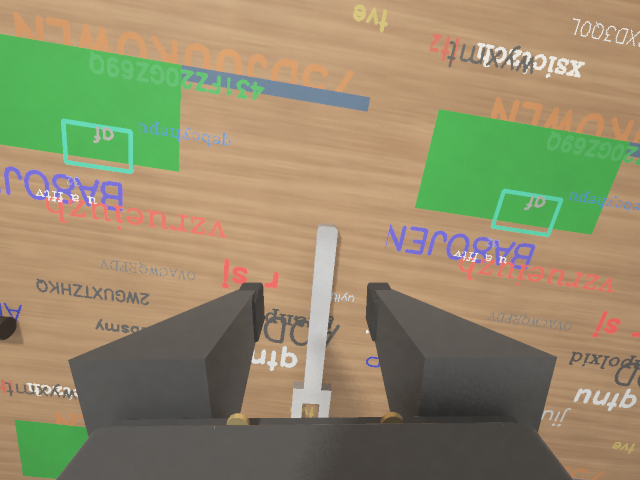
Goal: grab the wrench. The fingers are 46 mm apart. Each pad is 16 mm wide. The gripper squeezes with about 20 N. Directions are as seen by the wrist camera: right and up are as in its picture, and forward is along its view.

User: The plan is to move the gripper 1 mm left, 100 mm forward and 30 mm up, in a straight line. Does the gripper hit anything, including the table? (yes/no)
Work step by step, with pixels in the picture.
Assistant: Path of the gripper's tip: (315, 301) to (315, 236)
Height above the table: 93 mm to -11 mm
After 94 mm, a finger hits the table at (358, 251).
Answer: yes
